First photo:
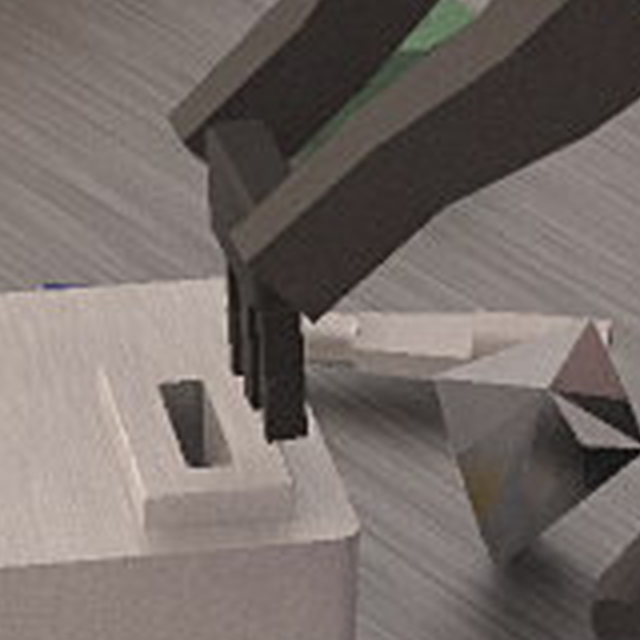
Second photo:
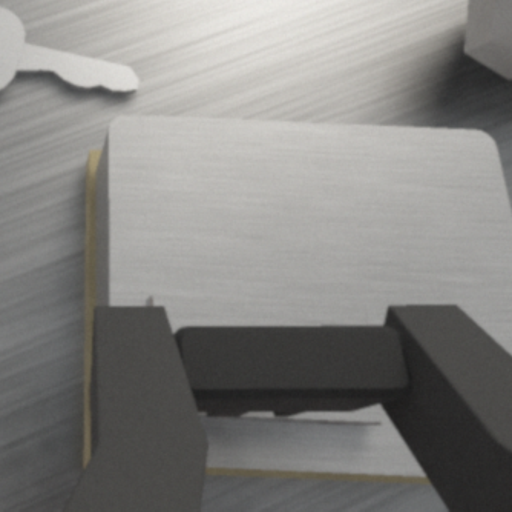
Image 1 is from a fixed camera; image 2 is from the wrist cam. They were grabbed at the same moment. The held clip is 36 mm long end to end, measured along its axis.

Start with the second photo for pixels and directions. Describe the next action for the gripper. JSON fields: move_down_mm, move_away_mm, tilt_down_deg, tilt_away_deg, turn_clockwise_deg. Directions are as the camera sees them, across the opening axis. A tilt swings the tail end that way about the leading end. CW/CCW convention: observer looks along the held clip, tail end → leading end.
{"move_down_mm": -4.2, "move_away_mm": 12.6, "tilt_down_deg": 4, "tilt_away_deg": -1, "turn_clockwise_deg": 3}
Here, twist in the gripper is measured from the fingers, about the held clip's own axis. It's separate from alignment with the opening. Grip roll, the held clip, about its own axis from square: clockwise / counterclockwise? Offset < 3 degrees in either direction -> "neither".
neither
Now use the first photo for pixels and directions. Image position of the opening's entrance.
[195, 423]
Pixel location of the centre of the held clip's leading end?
[268, 402]
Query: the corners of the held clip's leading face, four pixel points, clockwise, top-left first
[230, 368], [269, 362], [308, 437], [267, 443]
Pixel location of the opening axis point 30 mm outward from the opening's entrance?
[198, 223]
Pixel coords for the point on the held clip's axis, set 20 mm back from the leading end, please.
[262, 269]
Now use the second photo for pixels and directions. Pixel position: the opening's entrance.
[263, 358]
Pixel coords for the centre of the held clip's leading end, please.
[218, 400]
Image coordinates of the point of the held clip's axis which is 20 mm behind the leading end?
[254, 380]
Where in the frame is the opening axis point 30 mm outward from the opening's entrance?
[332, 332]
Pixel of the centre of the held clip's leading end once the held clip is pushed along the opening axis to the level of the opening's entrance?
[206, 403]
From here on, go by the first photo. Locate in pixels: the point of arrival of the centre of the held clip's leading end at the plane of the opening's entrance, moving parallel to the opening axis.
[267, 454]
